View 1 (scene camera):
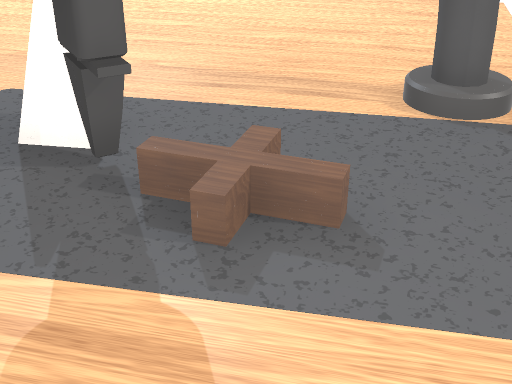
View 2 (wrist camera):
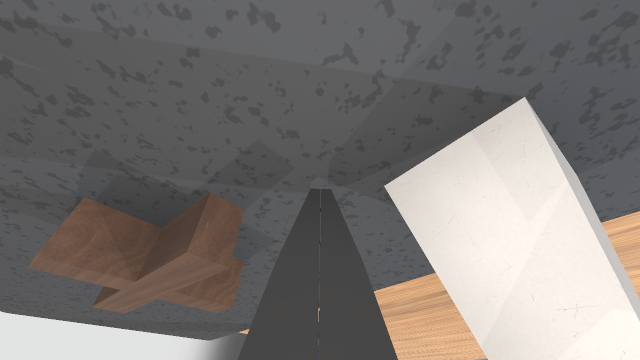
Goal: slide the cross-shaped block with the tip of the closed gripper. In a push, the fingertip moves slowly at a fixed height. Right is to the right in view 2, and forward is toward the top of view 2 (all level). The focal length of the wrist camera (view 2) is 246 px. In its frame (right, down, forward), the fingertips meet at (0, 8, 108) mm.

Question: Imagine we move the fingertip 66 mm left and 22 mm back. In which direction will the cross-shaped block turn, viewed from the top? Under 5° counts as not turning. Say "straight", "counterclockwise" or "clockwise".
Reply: counterclockwise

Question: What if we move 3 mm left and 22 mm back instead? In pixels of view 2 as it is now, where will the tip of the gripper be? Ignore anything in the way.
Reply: (315, 224)

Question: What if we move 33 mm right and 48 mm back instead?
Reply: (377, 248)
